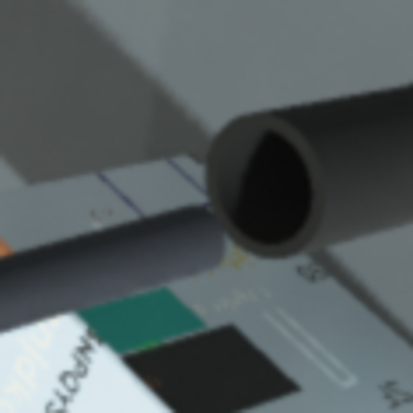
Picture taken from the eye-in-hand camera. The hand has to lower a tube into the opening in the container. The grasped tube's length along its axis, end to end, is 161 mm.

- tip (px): (201, 237)
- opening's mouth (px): (263, 186)
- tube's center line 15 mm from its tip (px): (87, 269)
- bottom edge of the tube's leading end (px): (210, 270)
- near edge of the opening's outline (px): (309, 174)
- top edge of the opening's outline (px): (247, 128)
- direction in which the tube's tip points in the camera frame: [0.82, -0.08, 0.57]
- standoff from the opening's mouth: 14.2 mm
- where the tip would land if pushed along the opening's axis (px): (286, 216)

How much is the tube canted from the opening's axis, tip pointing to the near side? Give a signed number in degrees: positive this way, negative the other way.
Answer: 8

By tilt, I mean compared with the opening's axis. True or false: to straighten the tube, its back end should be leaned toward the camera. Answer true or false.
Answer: true

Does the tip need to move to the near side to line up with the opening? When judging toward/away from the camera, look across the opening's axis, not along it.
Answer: no

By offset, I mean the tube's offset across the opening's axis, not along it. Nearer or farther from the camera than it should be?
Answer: nearer
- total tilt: 8°
